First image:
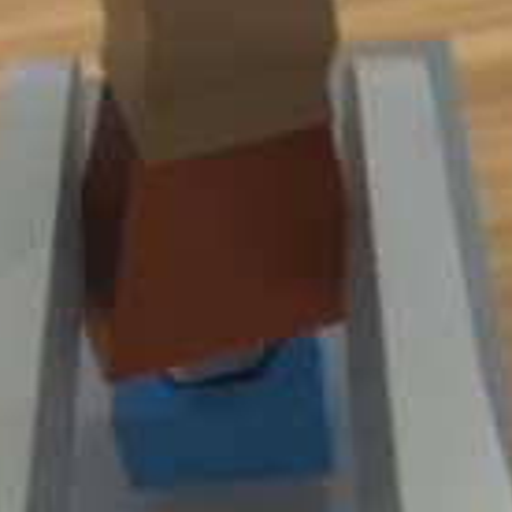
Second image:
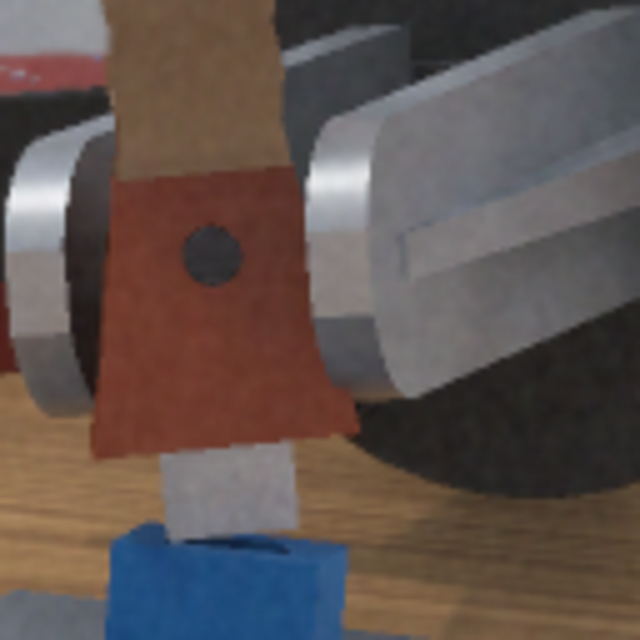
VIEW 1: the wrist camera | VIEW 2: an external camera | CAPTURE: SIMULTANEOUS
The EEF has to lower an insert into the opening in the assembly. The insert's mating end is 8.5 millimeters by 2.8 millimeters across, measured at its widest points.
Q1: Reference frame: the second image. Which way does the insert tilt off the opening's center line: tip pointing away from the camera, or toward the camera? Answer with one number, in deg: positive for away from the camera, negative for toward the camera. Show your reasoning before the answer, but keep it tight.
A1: If it were straight, the insert would be seen about 79° from end-on
It's seen about 82° from end-on
Its upper end leans 82 - 79 = 3° away from the camera, so its tip points toward the camera
Answer: -3
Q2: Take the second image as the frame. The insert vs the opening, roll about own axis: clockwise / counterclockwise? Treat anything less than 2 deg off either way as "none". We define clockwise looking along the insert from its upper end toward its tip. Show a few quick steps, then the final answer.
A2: Across its tip, its midline runs from [169, 538] to [294, 525]
Matched to the opening, that would run from [171, 535] to [292, 529]
So it's rolled about 19° counterclockwise
Answer: Counterclockwise
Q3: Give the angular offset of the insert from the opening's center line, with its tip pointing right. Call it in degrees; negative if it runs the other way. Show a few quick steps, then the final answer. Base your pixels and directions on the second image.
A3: Tip at [232, 532]
30 mm back along its center line: [192, 67]
If it were straight, that would be at [266, 68]
The difference has a component of 73.4 px left
At about 15.63 px/mm, that's 73.4 / 15.63 = 4.7 mm
Its upper end leans asin(4.7 / 30) = 9° that way, so its tip points right
Answer: 9
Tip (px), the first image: [214, 358]
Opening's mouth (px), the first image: [215, 365]
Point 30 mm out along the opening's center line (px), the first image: [128, 16]
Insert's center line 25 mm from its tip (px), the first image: [214, 70]
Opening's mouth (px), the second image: [231, 543]
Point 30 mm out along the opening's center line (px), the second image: [265, 78]
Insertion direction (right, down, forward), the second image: [-0.08, 0.99, 0.08]
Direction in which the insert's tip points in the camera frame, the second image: [0.08, 1.00, 0.05]
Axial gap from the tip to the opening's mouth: 0.7 mm
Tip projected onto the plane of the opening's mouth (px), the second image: [231, 543]
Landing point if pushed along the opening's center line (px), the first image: [215, 365]
